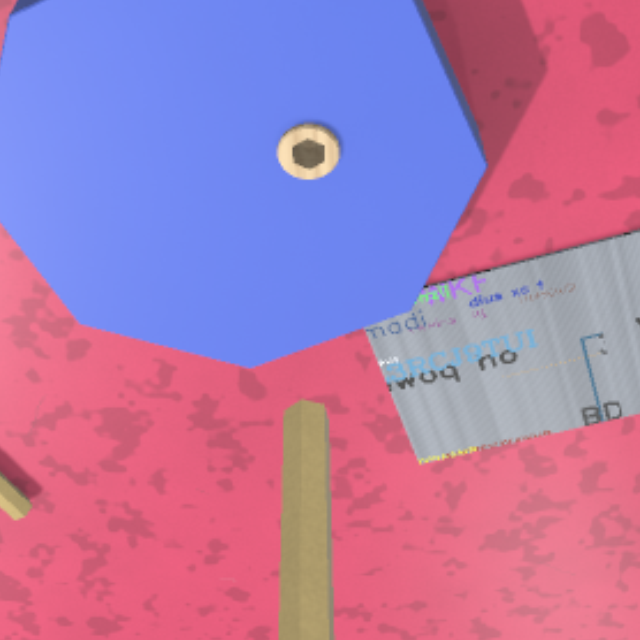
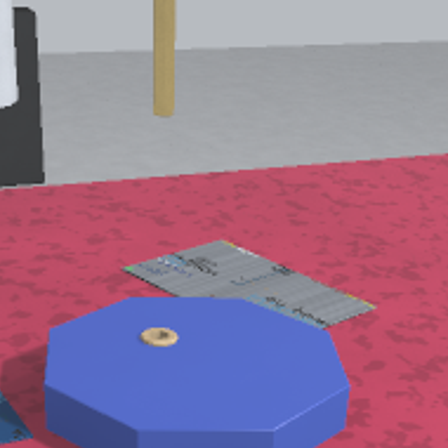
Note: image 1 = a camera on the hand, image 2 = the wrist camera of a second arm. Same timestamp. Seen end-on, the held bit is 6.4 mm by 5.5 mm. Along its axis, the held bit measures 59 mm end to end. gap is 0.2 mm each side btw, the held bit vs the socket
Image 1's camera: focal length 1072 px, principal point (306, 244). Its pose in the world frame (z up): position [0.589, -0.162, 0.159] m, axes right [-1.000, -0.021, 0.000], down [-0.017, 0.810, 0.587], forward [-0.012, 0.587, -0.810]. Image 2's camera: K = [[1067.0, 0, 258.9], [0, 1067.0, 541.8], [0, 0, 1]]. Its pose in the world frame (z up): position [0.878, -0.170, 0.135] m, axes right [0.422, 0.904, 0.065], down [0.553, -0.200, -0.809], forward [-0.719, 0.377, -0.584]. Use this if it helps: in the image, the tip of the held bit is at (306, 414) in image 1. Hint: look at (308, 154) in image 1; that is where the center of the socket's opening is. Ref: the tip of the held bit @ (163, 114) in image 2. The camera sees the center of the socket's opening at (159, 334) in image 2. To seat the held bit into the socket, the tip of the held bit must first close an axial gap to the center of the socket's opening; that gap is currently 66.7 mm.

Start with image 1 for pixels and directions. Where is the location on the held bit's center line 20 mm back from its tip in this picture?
(306, 533)

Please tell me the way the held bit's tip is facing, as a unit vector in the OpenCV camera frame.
[0.00, -0.59, 0.81]

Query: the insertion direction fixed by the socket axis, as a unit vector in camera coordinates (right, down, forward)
[0.00, -0.59, 0.81]

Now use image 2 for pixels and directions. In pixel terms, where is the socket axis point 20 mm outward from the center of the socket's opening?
(159, 274)

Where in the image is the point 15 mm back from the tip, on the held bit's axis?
(164, 56)

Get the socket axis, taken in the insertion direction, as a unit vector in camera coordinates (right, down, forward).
[-0.06, 0.81, 0.58]

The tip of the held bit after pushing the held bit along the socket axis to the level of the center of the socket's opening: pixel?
(160, 335)

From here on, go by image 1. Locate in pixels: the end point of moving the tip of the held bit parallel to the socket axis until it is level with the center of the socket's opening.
(306, 155)
